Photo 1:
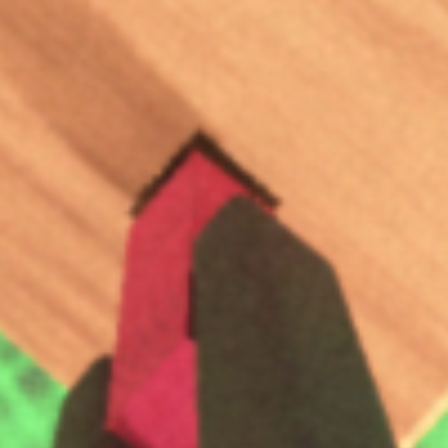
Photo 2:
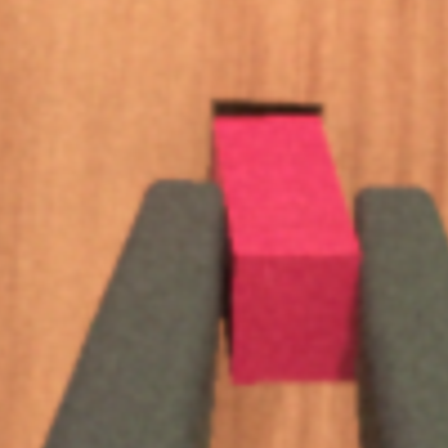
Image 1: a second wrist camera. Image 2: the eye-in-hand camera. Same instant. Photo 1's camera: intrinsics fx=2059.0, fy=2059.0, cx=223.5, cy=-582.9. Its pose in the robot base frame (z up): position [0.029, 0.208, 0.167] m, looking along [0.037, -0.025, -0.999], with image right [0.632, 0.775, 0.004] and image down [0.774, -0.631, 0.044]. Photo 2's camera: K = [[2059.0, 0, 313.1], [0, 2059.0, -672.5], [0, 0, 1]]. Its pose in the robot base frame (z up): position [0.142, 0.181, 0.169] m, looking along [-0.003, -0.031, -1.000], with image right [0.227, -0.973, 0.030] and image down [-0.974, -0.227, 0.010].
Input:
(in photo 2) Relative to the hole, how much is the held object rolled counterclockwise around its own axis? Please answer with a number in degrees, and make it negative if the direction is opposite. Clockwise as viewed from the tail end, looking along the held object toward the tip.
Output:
2
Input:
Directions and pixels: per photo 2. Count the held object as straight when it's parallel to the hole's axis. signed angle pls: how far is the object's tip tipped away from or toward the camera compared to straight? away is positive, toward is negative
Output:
+2°
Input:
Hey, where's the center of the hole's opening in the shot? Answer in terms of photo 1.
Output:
[203, 205]
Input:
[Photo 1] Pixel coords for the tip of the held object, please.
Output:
[203, 221]
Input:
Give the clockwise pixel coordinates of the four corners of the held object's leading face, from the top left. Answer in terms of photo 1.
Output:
[195, 150], [278, 215], [210, 292], [128, 228]
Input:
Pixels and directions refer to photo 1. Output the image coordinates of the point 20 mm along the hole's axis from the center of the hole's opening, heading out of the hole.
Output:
[201, 334]
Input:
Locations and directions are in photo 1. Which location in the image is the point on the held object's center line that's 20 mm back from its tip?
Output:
[196, 379]
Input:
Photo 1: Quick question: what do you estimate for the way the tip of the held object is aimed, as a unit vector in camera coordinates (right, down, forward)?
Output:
[0.01, -0.12, 0.99]
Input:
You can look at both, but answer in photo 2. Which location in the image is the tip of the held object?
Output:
[265, 171]
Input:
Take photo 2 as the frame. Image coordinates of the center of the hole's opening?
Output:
[264, 157]
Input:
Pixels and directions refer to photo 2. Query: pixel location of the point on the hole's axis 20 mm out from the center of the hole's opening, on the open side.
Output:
[266, 282]
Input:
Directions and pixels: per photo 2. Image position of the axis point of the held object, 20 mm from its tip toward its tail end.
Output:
[289, 288]
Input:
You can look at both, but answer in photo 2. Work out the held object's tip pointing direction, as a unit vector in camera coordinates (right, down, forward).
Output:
[-0.10, 0.03, 0.99]
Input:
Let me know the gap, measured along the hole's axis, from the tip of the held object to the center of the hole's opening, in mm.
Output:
2.6 mm
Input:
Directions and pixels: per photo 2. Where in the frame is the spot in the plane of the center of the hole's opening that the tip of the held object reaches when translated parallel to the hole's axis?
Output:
[265, 157]
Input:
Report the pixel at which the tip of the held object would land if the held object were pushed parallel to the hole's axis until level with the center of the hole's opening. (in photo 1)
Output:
[203, 207]
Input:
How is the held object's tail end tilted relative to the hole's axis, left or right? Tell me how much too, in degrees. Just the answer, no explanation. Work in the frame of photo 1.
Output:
Left, 1°
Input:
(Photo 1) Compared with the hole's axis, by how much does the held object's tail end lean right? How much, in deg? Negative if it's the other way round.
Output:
-1
